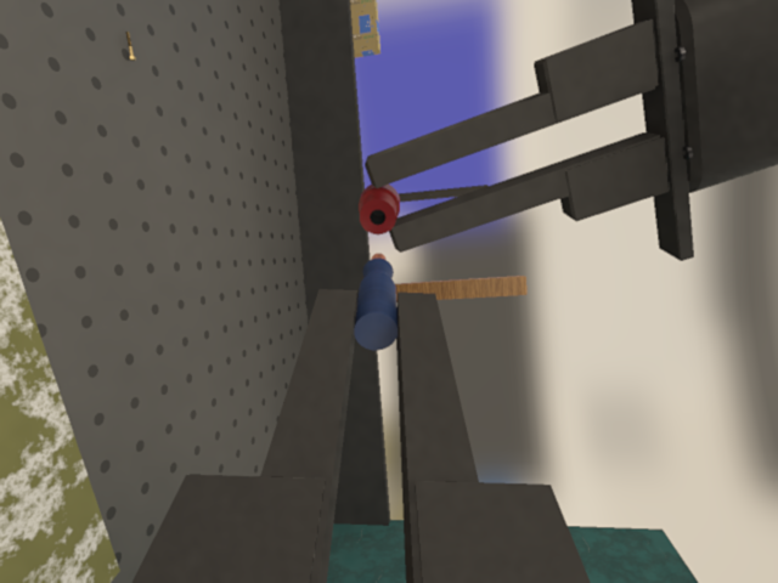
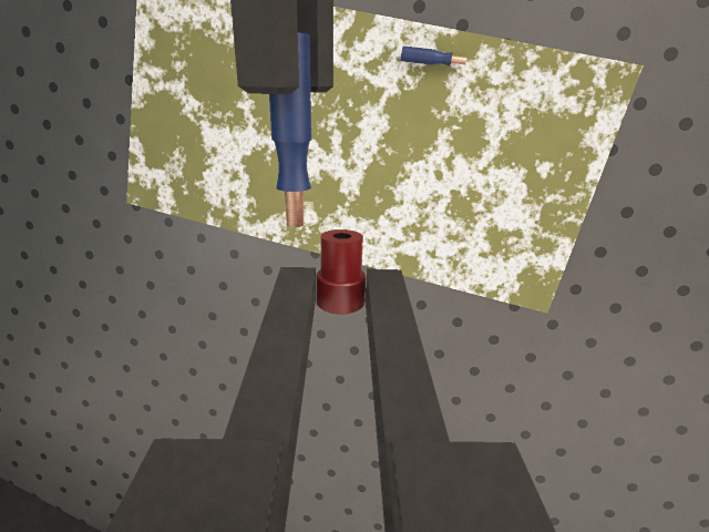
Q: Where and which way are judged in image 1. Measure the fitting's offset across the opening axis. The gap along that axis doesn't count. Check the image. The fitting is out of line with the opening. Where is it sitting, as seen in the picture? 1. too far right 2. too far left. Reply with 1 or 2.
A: 1
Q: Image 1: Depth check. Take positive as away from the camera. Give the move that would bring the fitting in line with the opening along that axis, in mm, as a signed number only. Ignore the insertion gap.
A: -16.0
